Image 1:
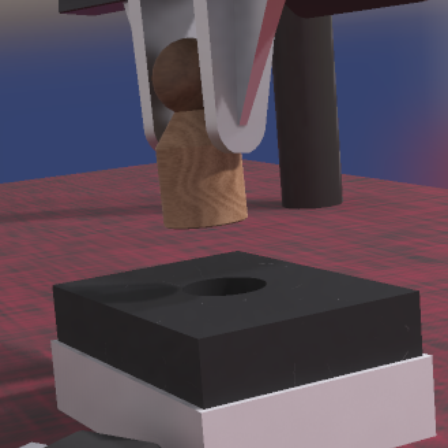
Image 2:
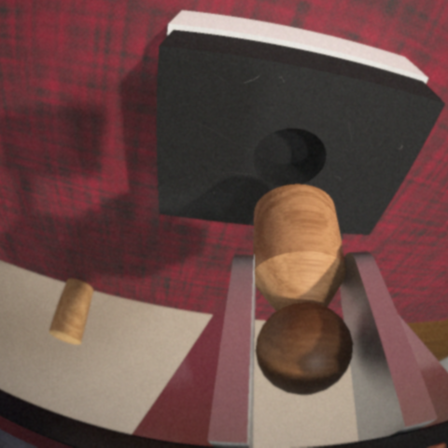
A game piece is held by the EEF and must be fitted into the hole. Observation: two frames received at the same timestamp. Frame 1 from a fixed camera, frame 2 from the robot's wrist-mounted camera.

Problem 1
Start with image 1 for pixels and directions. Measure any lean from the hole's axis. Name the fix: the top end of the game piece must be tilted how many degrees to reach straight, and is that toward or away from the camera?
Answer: 2 degrees toward the camera
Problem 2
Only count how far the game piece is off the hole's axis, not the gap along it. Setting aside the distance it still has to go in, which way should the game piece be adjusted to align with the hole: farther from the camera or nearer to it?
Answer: Farther
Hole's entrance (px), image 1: [224, 286]
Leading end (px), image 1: [205, 222]
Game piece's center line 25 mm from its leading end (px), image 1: [197, 140]
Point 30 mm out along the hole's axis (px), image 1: [216, 190]
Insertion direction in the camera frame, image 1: [0.10, 0.98, 0.16]
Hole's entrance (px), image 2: [290, 159]
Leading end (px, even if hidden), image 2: [294, 212]
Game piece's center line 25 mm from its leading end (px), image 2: [299, 281]
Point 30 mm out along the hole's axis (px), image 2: [300, 224]
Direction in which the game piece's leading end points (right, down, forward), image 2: [0.01, -0.64, 0.77]
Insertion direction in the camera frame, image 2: [-0.03, -0.64, 0.77]
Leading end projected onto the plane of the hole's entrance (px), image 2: [288, 170]
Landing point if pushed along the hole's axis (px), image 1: [211, 289]
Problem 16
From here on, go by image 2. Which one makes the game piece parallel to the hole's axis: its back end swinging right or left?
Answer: Right
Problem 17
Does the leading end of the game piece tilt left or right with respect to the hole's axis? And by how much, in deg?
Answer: 2 deg right
